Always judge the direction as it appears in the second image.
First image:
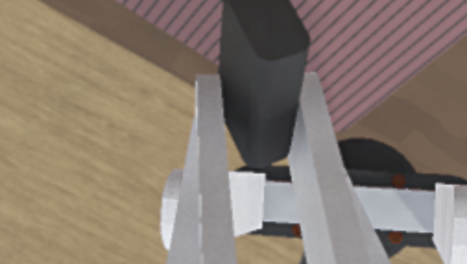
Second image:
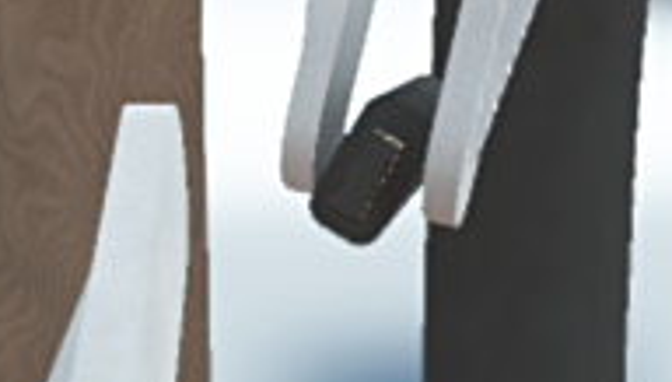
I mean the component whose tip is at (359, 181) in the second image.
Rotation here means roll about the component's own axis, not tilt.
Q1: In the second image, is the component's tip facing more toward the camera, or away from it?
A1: toward
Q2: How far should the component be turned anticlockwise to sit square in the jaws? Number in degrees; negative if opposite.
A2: 20
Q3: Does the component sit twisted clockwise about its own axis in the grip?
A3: yes
